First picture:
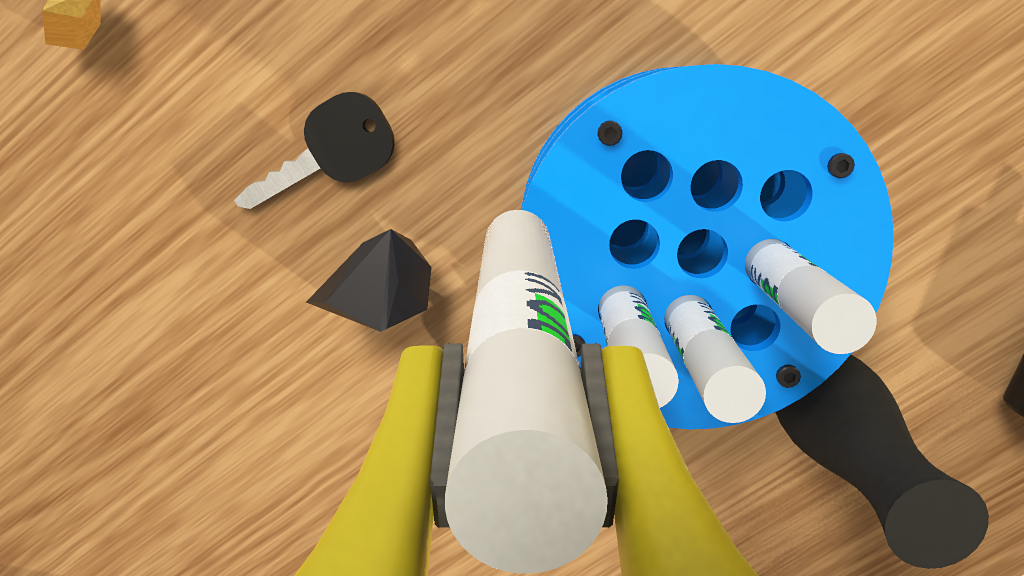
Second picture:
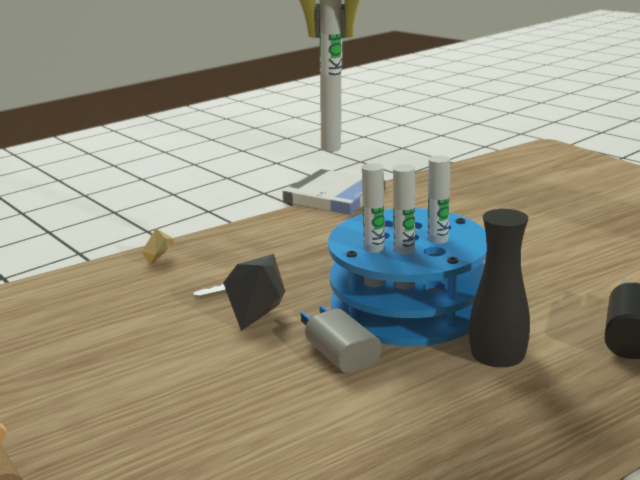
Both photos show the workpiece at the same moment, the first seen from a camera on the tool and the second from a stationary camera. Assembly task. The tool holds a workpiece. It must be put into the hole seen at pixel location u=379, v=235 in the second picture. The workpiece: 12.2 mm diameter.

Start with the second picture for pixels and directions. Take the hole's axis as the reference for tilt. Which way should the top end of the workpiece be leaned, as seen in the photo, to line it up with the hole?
Left
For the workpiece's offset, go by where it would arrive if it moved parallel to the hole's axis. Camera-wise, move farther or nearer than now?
Nearer
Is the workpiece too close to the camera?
No.
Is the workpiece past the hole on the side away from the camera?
Yes
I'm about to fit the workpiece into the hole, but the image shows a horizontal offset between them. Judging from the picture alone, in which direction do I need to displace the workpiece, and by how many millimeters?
Right, 27.2 mm.
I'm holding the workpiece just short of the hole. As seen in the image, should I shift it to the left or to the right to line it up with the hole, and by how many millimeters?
To the right, 27.2 mm
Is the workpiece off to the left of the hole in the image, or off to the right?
It's off to the left.
